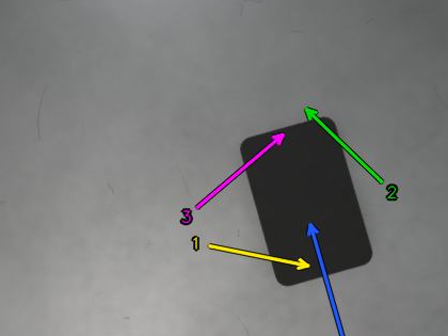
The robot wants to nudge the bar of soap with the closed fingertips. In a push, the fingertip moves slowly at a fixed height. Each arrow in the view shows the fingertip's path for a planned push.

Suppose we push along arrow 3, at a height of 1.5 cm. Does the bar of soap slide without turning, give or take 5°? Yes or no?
No
